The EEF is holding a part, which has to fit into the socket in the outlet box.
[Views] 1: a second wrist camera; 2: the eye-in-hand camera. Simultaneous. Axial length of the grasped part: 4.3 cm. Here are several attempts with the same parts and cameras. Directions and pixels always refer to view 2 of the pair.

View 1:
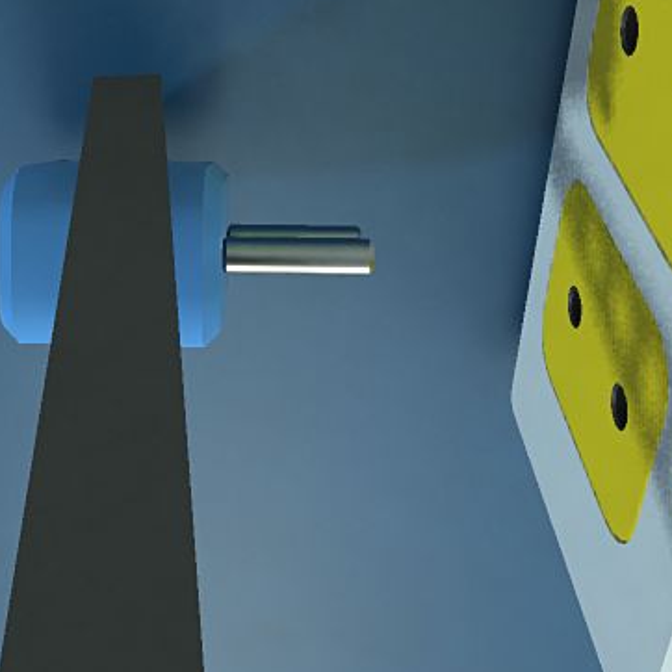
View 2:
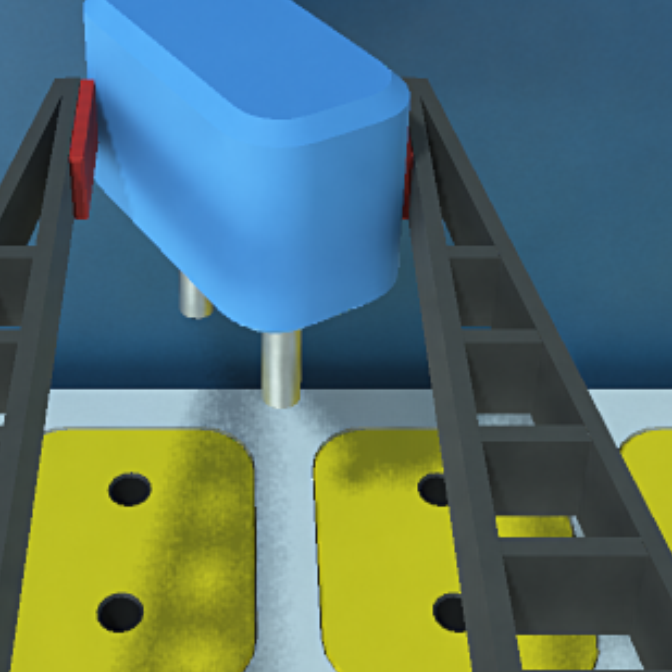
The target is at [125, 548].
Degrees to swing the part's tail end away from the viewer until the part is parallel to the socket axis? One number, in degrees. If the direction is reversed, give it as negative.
-5

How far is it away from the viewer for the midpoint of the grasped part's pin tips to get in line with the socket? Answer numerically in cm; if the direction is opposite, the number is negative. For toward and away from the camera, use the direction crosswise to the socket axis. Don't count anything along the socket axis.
-0.43

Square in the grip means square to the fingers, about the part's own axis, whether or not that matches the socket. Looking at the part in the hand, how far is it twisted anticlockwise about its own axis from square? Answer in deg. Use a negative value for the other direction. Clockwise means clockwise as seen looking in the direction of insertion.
31

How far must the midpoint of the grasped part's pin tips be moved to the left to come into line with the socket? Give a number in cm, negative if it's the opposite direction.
1.45
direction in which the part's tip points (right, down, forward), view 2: [0.00, 0.86, 0.51]
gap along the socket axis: 2.90 cm

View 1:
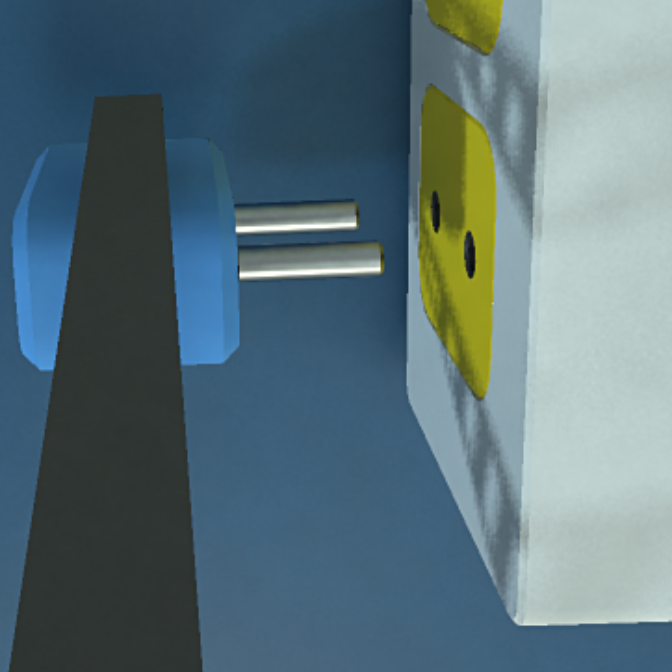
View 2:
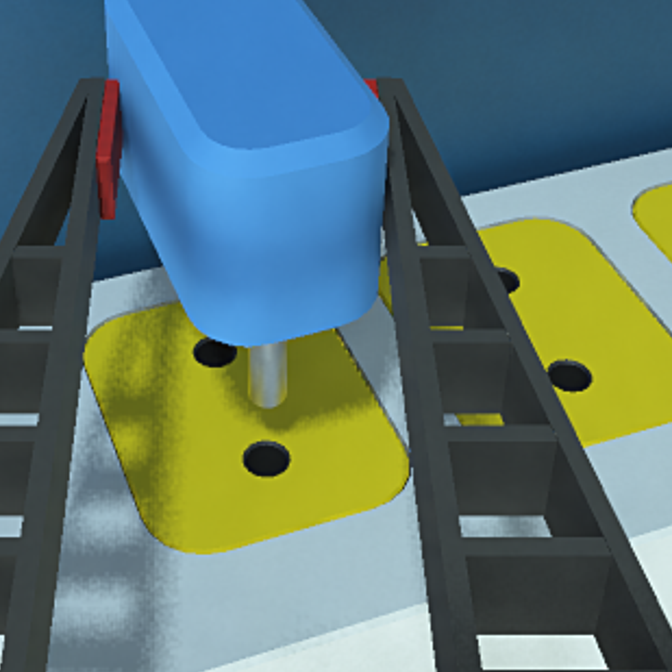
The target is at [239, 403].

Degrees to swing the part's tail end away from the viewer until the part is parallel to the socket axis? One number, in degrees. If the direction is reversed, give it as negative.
0

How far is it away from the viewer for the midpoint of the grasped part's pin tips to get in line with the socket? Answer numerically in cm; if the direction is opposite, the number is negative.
0.00

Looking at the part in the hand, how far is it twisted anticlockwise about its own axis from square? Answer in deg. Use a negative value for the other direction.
20

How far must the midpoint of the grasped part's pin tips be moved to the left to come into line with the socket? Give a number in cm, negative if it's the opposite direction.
0.00
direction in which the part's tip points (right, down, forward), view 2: [0.00, 0.81, 0.58]
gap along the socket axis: 1.04 cm

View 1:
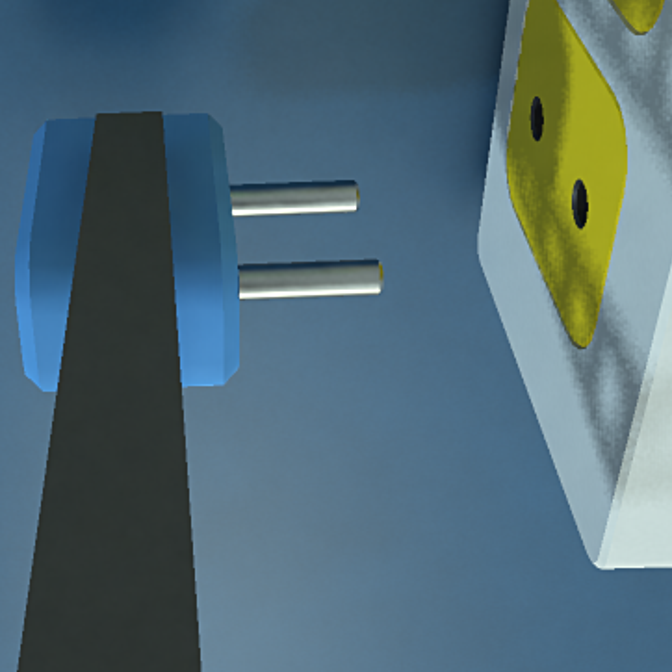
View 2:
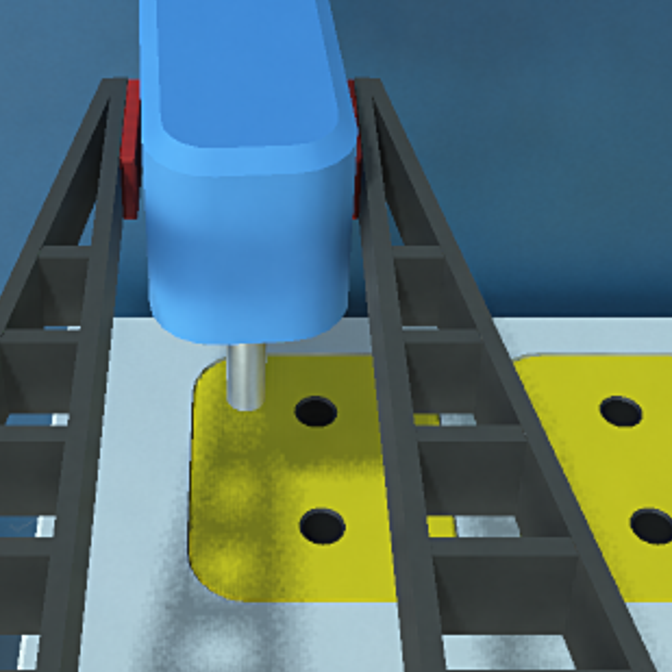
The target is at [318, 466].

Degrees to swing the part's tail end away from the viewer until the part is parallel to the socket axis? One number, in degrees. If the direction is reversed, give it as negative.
0

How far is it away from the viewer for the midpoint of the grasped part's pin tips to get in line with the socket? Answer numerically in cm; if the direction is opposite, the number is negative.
0.05

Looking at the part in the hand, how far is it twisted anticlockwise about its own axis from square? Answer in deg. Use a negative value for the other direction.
4

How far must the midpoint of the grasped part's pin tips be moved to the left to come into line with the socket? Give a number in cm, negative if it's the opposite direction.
-1.00
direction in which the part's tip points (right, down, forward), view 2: [0.00, 0.81, 0.58]
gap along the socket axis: 2.21 cm

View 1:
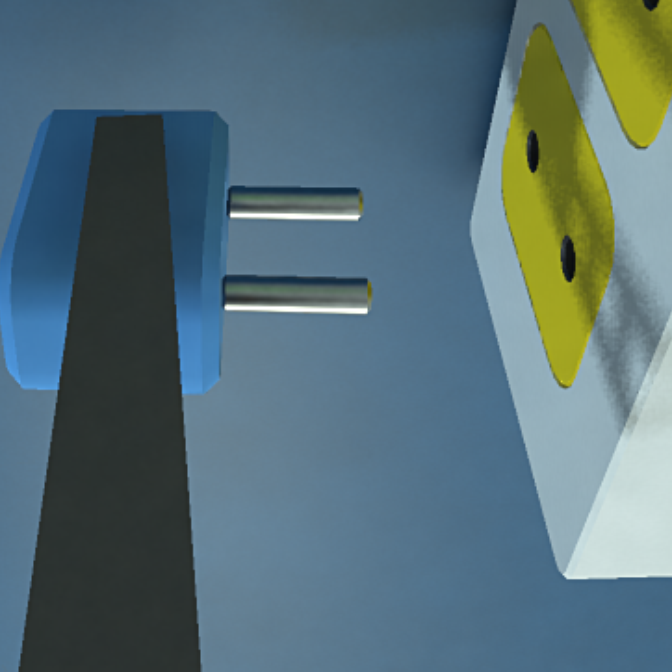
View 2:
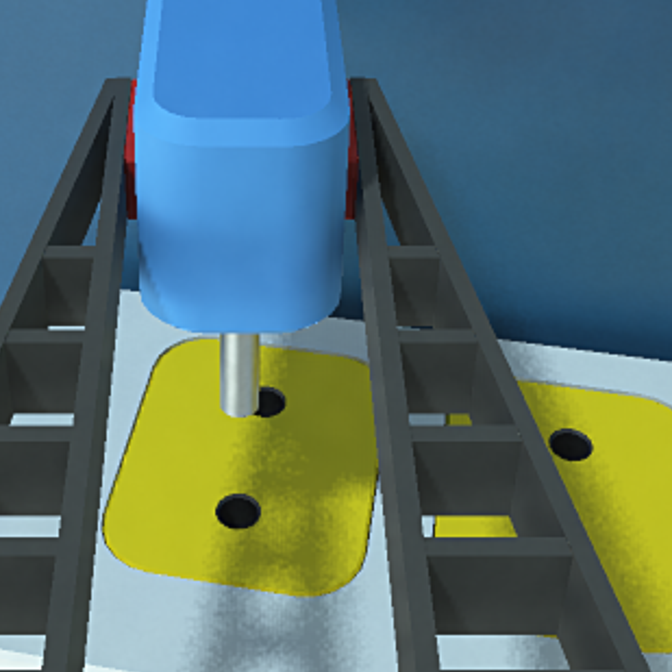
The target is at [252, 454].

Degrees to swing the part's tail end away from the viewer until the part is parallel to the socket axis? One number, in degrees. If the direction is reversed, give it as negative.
-5

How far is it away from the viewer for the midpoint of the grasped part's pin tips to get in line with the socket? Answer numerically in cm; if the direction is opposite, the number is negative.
0.58

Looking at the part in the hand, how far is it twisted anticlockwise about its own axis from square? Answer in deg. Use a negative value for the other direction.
0

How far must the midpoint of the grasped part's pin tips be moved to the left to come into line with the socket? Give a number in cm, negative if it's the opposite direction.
-0.16
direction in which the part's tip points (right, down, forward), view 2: [-0.01, 0.86, 0.50]
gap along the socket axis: 2.39 cm
